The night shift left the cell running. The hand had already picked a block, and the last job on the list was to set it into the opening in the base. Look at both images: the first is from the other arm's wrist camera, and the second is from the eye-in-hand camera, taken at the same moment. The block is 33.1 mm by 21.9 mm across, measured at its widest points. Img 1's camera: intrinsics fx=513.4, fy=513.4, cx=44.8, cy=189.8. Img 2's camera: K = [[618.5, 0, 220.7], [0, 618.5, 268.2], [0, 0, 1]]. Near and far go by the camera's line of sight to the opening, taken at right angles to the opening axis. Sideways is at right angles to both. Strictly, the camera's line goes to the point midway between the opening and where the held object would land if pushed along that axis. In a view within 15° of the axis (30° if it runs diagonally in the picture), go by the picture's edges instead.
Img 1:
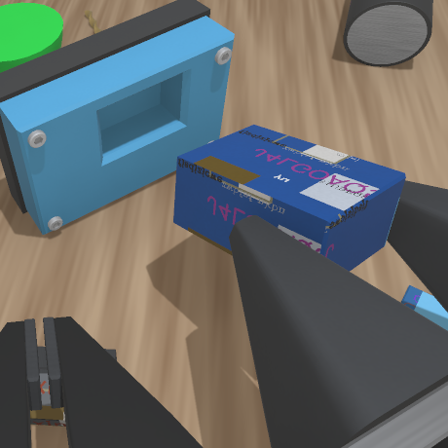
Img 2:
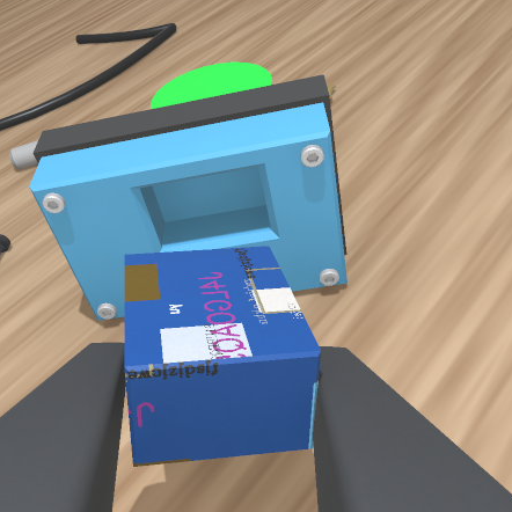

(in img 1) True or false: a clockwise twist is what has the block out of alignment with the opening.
True

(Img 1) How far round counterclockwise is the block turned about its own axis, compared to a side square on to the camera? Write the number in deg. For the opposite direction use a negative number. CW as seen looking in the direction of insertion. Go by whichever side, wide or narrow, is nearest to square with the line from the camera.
+33

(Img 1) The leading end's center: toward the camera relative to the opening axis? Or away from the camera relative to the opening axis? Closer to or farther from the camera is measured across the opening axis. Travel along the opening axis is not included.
Toward

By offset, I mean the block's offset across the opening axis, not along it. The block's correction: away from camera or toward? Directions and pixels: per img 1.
Away from the camera.

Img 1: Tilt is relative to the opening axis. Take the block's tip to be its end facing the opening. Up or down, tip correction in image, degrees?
Up 17°

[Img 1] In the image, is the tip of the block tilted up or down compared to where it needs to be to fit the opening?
down
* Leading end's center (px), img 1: [212, 172]
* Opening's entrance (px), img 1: [145, 119]
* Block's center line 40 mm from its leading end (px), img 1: [342, 228]
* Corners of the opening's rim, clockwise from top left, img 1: [101, 113], [186, 75], [182, 124], [105, 160]
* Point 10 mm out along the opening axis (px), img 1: [161, 134]
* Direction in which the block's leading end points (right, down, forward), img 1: [-0.56, -0.37, 0.74]
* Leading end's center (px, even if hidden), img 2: [198, 290]
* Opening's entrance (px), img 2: [207, 213]
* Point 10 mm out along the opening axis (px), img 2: [206, 235]
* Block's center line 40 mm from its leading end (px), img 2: [221, 396]
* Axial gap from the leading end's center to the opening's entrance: 37 mm
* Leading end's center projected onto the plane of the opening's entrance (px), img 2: [202, 200]
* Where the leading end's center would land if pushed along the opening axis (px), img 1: [144, 108]

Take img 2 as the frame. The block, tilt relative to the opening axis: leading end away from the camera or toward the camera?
Away

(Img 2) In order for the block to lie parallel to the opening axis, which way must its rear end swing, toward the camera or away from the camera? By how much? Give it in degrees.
Away, 16°

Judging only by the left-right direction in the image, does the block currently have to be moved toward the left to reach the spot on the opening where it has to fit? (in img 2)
No

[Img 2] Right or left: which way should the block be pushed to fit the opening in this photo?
It should be pushed to the right.
